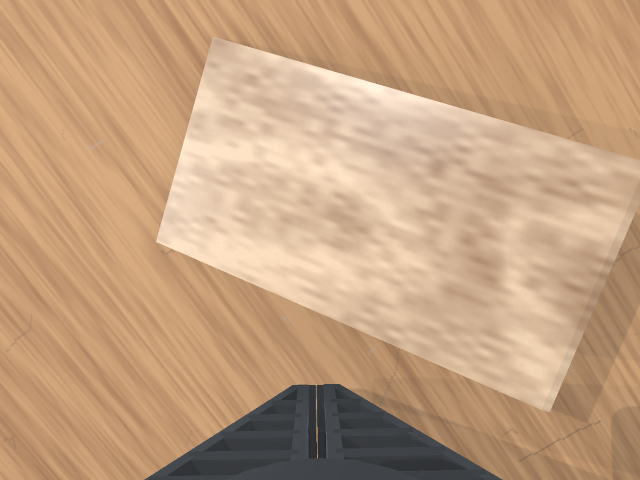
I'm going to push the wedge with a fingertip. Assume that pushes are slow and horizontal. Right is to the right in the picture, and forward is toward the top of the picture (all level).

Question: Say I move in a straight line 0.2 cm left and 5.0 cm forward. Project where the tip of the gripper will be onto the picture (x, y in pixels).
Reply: (308, 226)

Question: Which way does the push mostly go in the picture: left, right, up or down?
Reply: up

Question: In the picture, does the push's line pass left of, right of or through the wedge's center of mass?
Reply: Left of it

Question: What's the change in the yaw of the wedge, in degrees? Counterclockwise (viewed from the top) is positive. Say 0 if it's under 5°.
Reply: -27

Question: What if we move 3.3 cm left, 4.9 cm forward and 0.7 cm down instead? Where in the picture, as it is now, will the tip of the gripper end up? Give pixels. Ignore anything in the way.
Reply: (198, 225)

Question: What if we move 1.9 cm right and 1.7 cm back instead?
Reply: (379, 452)
